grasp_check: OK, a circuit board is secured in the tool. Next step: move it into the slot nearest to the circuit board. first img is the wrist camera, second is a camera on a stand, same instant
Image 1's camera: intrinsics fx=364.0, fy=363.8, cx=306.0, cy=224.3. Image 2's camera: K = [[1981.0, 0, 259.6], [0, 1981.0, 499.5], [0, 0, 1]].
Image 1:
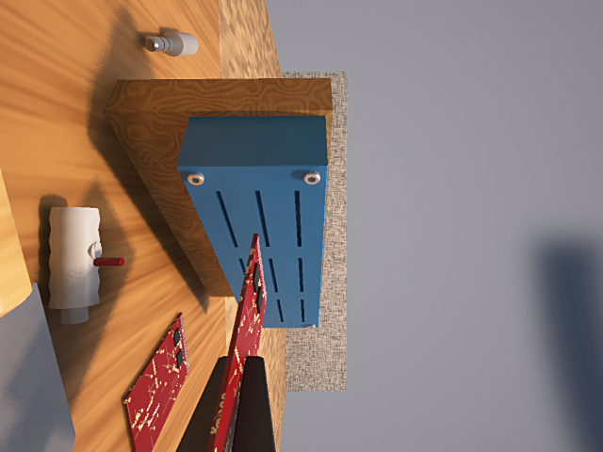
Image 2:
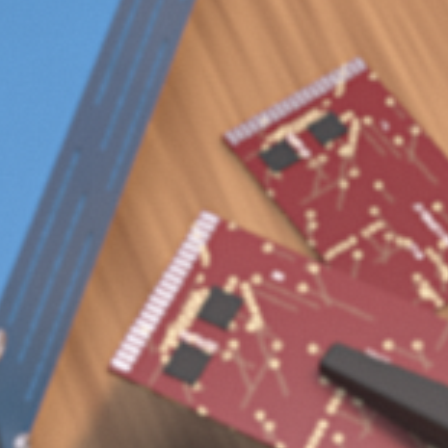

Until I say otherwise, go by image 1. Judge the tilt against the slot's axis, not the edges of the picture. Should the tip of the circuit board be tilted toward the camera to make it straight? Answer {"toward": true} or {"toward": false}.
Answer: {"toward": true}

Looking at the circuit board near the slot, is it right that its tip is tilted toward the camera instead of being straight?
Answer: No

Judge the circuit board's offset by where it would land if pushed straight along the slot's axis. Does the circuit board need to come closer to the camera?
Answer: Yes.

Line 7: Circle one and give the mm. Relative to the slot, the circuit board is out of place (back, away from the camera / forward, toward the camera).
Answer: Back, away from the camera, 2 mm

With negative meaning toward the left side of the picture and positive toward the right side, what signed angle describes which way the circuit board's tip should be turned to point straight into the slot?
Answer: -5°
